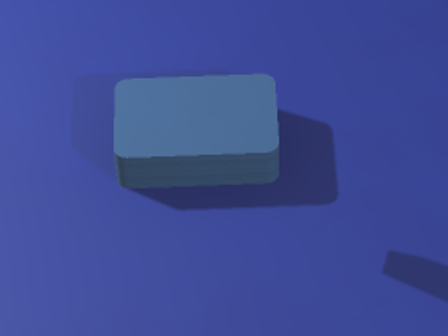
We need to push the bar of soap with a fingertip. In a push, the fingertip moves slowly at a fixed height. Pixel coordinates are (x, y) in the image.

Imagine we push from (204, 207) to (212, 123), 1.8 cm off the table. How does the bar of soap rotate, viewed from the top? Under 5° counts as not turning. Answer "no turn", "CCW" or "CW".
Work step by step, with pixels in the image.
In the image, it goes mostly up.
The center of mass is at (196, 130). Projected to the push's height, it's at (196, 125).
The push's line passes right of the center of mass.
Pushing up, right of the center of mass, turns it counterclockwise.
Answer: CCW
